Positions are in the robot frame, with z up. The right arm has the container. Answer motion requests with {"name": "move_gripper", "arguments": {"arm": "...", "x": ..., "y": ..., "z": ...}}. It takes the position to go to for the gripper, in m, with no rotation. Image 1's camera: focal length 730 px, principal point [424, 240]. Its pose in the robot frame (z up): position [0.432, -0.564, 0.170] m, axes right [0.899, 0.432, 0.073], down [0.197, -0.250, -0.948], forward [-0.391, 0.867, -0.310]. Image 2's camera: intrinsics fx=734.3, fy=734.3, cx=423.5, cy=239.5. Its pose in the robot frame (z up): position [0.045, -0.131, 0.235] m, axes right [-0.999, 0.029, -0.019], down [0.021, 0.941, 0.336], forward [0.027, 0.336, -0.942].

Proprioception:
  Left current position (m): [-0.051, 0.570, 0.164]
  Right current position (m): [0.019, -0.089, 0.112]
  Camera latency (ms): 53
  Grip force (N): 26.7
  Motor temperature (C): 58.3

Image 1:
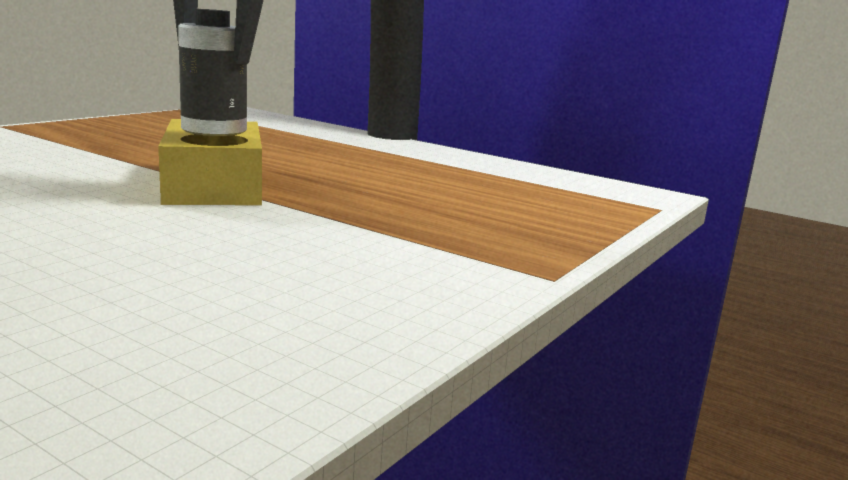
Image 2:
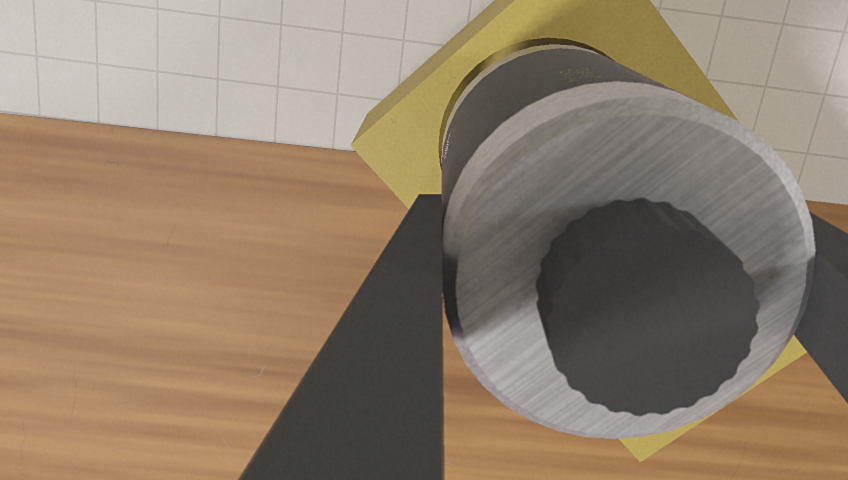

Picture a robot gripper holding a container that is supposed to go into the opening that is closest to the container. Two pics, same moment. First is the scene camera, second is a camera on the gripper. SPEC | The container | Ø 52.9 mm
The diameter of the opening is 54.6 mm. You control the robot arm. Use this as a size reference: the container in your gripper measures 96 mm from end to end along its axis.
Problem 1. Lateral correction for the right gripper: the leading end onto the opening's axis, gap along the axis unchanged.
{"name": "move_gripper", "arguments": {"arm": "right", "x": 0.019, "y": -0.089, "z": 0.112}}
